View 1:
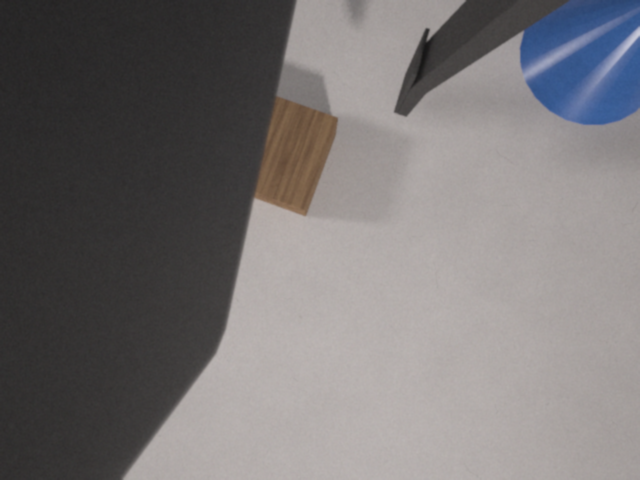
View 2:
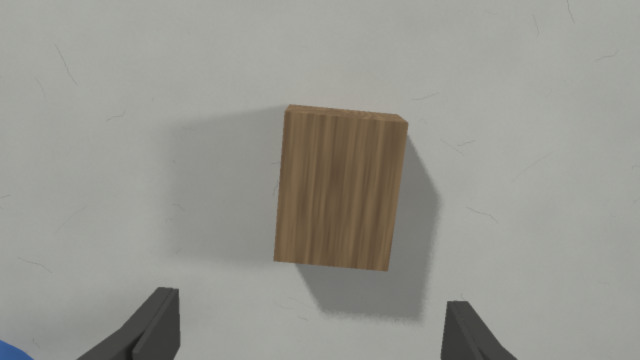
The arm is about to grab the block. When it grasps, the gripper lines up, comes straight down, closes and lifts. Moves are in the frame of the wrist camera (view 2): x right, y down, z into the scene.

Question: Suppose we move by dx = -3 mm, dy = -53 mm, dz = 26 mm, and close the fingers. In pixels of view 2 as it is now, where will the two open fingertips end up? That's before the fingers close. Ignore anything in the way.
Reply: (193, 139) and (414, 149)

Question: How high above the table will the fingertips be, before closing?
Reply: 10 mm

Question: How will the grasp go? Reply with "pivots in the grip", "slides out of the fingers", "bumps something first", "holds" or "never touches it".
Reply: holds

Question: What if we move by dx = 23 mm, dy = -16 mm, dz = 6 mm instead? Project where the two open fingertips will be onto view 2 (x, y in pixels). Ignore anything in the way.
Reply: (264, 257) and (515, 269)
